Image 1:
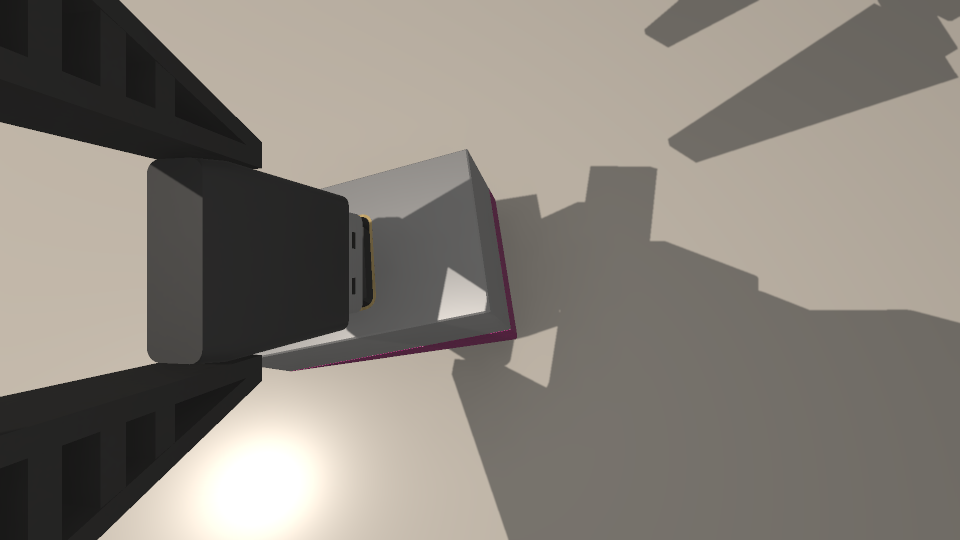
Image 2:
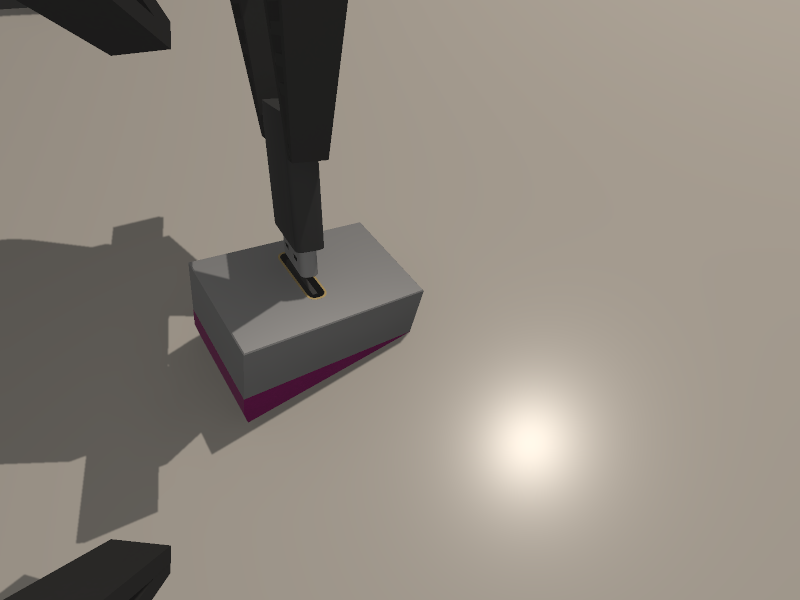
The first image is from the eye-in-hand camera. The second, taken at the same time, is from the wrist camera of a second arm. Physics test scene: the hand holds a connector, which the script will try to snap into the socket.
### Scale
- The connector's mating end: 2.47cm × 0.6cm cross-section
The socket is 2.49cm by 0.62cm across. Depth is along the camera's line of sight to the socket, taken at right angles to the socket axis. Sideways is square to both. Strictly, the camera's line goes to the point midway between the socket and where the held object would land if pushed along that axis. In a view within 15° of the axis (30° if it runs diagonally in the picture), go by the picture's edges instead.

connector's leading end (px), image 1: (351, 263)
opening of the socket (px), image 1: (360, 261)
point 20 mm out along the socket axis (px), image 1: (314, 232)
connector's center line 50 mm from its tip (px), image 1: (185, 261)
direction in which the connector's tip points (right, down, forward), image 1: [0.19, 0.00, 0.98]
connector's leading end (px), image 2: (300, 262)
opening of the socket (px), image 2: (301, 274)
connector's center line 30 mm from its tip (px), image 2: (293, 178)
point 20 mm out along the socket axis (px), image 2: (306, 229)
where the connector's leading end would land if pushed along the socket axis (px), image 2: (300, 270)
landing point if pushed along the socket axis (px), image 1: (359, 268)
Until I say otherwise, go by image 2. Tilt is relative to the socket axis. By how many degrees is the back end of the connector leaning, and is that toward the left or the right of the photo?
10°, toward the left.
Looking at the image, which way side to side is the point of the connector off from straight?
Right
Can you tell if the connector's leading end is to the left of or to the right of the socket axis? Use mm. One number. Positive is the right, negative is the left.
-1
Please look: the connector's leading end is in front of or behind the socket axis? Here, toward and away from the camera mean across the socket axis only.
behind
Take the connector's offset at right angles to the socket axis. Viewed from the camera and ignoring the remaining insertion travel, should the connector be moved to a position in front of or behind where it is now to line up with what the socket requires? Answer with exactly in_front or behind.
in_front
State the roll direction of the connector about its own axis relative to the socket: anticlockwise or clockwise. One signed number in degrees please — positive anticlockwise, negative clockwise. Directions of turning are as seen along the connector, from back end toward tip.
-12
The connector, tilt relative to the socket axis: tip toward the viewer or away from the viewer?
toward
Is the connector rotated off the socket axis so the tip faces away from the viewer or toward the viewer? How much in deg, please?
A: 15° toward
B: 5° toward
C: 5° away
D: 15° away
A
